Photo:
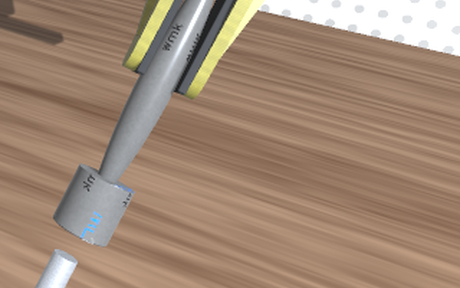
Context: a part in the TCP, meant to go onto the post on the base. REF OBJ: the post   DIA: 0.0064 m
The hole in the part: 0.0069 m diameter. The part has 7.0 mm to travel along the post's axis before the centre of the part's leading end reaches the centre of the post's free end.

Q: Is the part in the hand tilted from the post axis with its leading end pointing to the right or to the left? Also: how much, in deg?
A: 0°
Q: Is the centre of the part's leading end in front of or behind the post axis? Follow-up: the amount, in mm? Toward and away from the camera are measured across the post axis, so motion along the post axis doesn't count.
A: 0 mm
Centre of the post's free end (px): (66, 255)
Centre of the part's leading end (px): (79, 231)
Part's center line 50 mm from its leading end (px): (175, 47)
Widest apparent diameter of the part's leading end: 61 px
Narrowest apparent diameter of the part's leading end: 12 px
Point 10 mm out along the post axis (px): (84, 220)
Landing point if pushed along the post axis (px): (66, 255)
